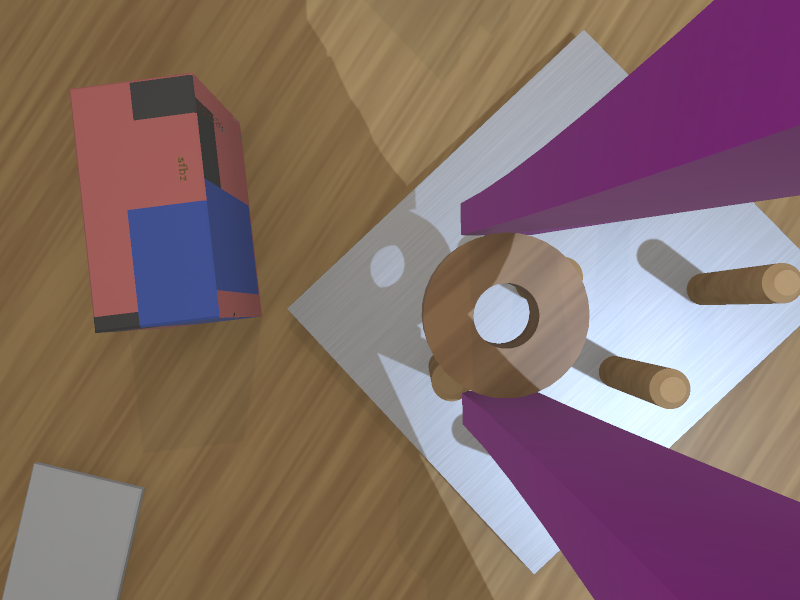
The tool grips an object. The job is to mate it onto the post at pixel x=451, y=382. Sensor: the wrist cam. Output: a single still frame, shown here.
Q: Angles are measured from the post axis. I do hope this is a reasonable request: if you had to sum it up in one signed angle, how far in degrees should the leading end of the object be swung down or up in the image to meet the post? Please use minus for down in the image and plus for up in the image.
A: -4°
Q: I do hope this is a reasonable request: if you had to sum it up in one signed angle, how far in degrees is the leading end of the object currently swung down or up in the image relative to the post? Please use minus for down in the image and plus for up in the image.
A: +4°
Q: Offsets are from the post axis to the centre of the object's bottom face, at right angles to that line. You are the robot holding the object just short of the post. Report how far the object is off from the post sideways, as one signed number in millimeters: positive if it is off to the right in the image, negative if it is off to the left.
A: +9.7 mm
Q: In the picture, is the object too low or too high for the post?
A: It's too high in the picture.
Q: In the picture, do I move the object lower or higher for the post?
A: Move it lower in the picture.
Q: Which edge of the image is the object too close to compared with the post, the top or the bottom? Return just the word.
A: top
